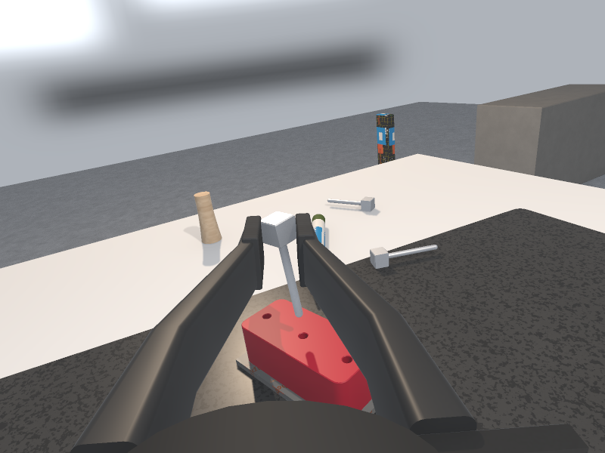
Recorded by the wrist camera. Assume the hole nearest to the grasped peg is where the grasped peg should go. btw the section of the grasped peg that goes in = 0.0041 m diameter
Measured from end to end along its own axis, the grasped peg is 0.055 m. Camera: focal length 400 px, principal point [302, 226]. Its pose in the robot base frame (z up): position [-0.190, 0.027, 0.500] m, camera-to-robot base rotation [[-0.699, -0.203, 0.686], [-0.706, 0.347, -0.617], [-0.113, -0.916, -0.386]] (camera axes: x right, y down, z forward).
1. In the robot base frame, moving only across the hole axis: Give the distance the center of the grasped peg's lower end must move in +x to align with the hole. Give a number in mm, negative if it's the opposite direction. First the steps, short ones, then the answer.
Move right ≈ 0.4 mm, along [-0.64, -0.77, 0.00]
Move away from the camera ≈ -0.4 mm, along [0.77, -0.64, 0.00]
x: 0.4 × -0.64 + -0.4 × 0.77 = -0.6 mm
Final answer: -0.6
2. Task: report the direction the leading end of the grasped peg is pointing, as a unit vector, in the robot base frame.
[-0.03, -0.08, -1.00]
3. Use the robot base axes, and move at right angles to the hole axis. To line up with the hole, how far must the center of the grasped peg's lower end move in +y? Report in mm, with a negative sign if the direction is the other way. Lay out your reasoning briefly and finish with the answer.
Move right ≈ 0.4 mm, along [-0.64, -0.77, 0.00]
Move away from the camera ≈ -0.4 mm, along [0.77, -0.64, 0.00]
y: 0.4 × -0.77 + -0.4 × -0.64 = -0.1 mm
Final answer: -0.1
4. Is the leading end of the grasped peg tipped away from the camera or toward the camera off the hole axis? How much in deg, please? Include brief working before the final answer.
Leading end at [299, 316]
50 mm back along its center line: [278, 228]
If it were straight, that would be at [287, 225]
The difference has a component of 1.1 px toward the camera
At about 0.84 px/mm, that's 1.1 / 0.84 = 1.3 mm
Its top leans asin(1.3 / 50) = 1° that way, so its leading end points away from the camera
Final answer: away, 1 degree
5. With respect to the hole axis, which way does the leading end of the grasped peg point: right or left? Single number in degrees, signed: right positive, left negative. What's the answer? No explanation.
5
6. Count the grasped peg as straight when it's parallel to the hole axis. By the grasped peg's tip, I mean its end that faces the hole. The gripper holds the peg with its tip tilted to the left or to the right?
The tip is tilted to the right.
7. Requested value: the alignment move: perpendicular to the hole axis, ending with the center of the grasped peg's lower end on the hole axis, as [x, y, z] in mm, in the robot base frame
[-0.6, -0.1, 0.0]
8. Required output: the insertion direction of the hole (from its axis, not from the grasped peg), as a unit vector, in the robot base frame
[0.00, 0.00, -1.00]
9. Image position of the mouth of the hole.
[303, 335]
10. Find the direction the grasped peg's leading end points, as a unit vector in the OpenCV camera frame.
[0.19, 0.89, 0.41]
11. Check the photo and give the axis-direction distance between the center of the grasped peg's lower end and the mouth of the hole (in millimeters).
11.7 mm
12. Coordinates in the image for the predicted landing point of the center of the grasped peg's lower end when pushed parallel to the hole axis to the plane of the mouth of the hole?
[302, 335]
